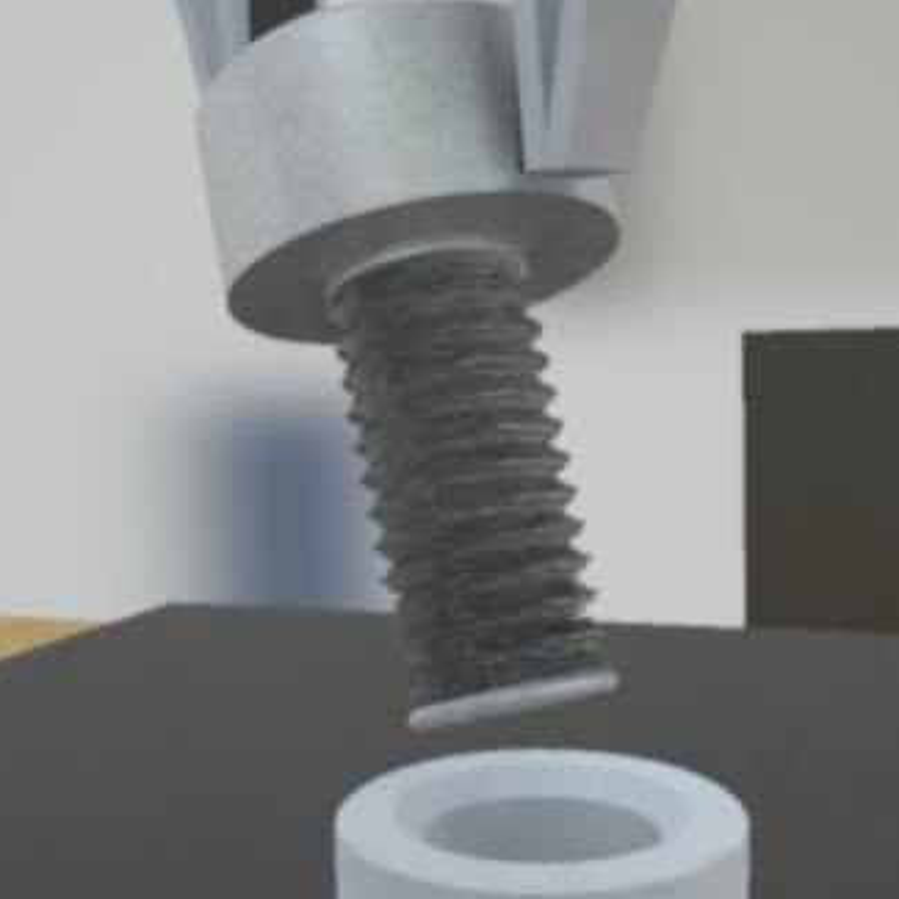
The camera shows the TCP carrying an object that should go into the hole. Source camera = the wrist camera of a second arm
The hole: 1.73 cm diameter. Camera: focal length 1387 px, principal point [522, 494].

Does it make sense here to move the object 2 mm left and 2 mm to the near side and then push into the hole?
No. That move goes the wrong way. Tilt the object's back end 12° right and 17° to the near side, pivoting on its leading end. Shift the object 2 mm right and 2 mm to the near side. Then slide it straight in.
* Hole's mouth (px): [541, 808]
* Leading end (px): [515, 709]
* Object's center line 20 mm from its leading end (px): [460, 444]
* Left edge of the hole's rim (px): [421, 808]
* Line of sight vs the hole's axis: 71°
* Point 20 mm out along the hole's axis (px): [541, 531]
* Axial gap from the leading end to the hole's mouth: 7 mm
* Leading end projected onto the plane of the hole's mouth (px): [515, 800]
